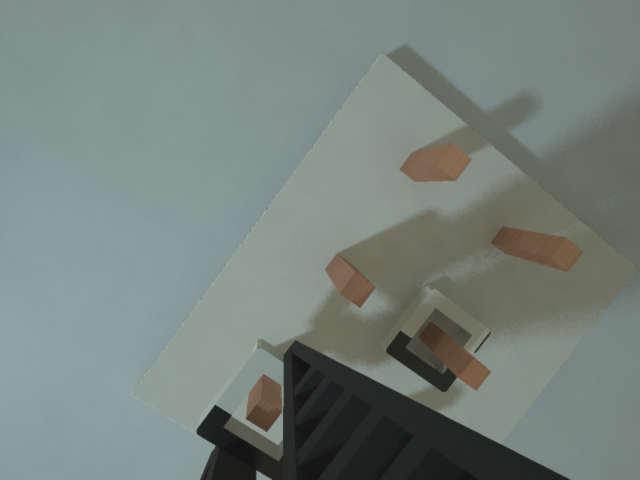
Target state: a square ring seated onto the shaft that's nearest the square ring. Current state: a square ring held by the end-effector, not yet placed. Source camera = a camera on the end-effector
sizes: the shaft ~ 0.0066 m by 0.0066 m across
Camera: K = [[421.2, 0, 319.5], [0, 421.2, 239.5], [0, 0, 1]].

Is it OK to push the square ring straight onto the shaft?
Yes. It's lined up and straight, so slide it straight on.
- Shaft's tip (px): x=264, y=415
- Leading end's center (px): x=271, y=404
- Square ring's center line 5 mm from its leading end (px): x=271, y=415
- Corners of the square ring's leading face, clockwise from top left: x=259, y=336, x=341, y=391, x=282, y=469, x=198, y=418
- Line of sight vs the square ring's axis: 29°
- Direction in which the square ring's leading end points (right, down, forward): [-0.10, -0.13, 0.99]
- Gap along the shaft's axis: 0.3 mm
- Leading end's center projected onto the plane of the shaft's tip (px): x=271, y=403
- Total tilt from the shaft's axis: 0°
